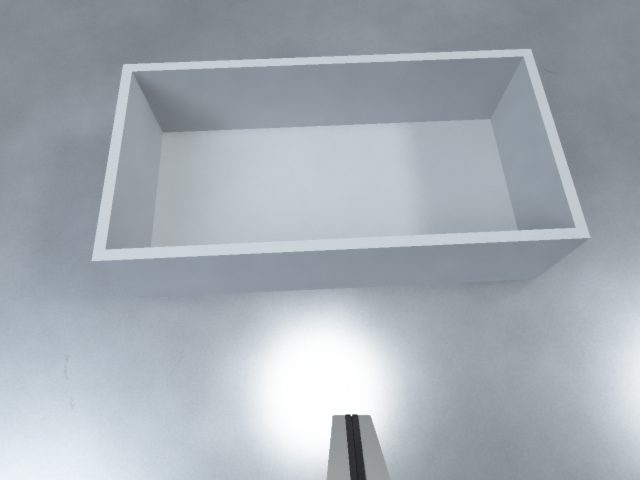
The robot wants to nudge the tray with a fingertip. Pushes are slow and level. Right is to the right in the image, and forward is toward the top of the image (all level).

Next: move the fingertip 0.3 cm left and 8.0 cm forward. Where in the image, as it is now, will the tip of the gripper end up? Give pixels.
(338, 200)

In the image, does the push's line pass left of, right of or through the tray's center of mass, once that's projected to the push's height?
Through it

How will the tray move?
It slides along with almost no turn.
